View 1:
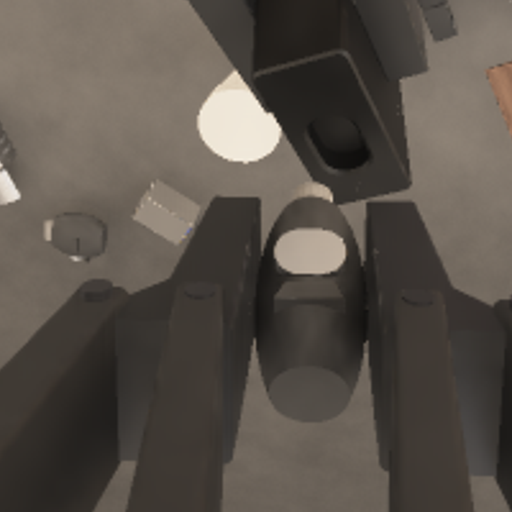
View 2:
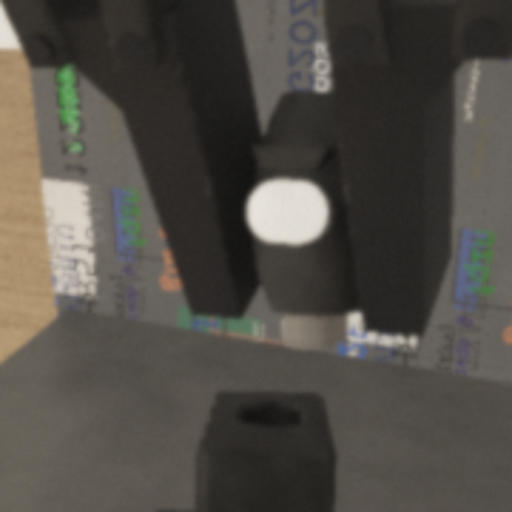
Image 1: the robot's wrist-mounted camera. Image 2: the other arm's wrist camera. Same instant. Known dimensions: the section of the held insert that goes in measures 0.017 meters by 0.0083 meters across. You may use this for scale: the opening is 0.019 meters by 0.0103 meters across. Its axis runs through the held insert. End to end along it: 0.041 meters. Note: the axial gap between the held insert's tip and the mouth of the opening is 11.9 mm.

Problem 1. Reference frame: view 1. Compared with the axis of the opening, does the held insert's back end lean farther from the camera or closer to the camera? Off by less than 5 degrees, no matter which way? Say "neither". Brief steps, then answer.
Tip at (312, 206)
30 mm back along its center line: (310, 340)
If it were straight, that would be at (314, 340)
The difference has a component of 0.3 px closer to the camera
At about 2.58 px/mm, that's 0.3 / 2.58 = 0.1 mm
Its back end leans asin(0.1 / 30) = 0° that way
Answer: neither
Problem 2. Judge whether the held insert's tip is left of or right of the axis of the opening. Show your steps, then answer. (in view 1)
Tip at (312, 206), opening at (339, 146)
Gap along the axis ≈ 11.9 mm
Pushed straight in, it lands at (311, 161)
Its miss has a component of 27.6 px left
Scale that way ≈ 4.62 px/mm
Offset = 27.6 / 4.62 = 6.0 mm
Answer: left
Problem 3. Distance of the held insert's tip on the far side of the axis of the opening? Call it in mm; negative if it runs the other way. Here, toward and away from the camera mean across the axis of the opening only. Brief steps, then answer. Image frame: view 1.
View 1: tip at (312, 206), opening at (339, 146)
View 2: tip at (315, 343), opening at (271, 413)
Let g be the gap along the axis, d the offset away from view 1's camera, and s the offset to the right in view 1
s ≈ -6.0 mm
In view 1 it looks 12.2 mm out along the axis: 0.77 g + 0.64 d + 0.01 s = 12.2
In view 2 it looks 12.2 mm out along the axis: 0.98 g + 0.19 d + 0.07 s = 12.2
Solving: g = 12.0 mm, d = 4.8 mm
Answer: 4.8
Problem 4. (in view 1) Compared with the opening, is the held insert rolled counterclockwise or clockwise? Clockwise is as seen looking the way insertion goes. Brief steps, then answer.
Across its tip, its midline runs from (293, 206) to (331, 206)
Matched to the opening, that would run from (294, 210) to (330, 202)
So it's rolled about 20° clockwise
Answer: clockwise
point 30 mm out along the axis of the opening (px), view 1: (344, 269)
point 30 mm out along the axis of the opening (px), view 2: (275, 236)
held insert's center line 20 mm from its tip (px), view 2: (321, 225)
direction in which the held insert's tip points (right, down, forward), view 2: [-0.04, 0.98, 0.18]
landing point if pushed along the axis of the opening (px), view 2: (313, 410)
